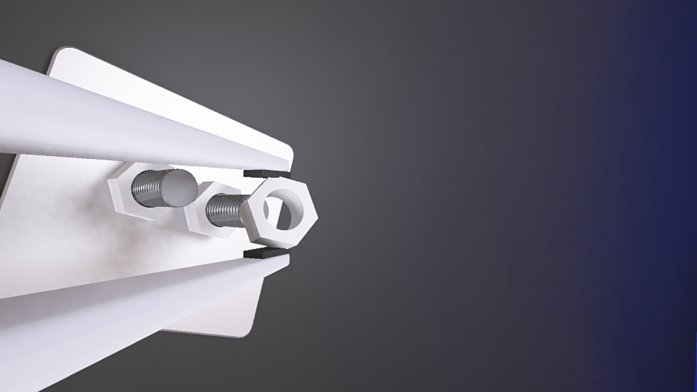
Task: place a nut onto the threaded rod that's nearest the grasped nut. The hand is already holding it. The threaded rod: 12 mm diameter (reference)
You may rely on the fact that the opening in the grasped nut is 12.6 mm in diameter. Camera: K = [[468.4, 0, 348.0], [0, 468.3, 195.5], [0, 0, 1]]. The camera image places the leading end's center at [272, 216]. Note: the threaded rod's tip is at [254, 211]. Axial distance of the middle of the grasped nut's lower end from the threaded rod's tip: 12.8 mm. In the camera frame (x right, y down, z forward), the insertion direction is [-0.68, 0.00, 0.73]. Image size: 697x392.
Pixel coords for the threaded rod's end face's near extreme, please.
[239, 210]

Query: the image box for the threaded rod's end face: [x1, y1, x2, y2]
[239, 194, 269, 228]

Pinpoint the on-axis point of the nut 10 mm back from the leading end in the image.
[283, 209]

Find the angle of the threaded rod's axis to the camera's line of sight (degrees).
32°

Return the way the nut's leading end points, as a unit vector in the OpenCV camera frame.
[-0.47, 0.24, 0.85]

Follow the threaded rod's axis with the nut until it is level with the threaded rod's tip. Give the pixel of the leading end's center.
[250, 215]

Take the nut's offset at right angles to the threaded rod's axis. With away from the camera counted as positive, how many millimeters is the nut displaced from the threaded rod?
-1.6 mm

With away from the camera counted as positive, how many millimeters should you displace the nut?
1.6 mm

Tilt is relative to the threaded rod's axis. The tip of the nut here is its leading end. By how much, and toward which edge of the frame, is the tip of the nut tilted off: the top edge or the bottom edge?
13° toward the bottom edge

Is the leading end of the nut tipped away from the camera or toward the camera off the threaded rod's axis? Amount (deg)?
away, 15°

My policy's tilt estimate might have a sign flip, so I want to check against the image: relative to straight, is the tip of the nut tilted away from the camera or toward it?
The tip is tilted away from the camera.
